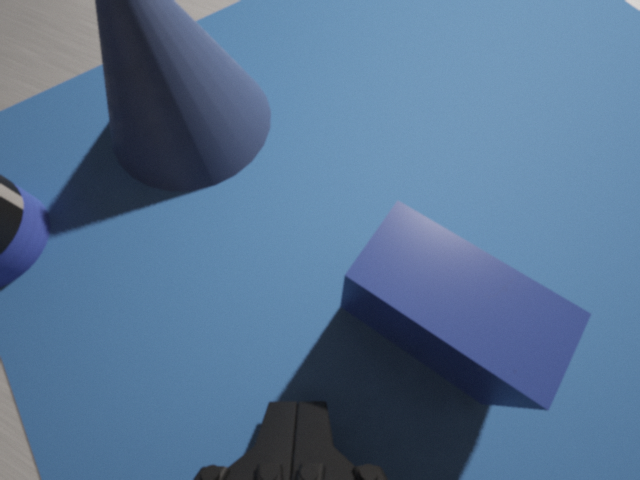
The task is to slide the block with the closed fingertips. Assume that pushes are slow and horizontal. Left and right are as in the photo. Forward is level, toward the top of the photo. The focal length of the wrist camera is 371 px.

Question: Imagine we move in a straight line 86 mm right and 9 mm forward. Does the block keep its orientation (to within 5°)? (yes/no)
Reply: no

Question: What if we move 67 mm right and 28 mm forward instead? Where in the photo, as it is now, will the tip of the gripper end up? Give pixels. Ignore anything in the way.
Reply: (486, 326)

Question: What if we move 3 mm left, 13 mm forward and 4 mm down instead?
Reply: (291, 372)
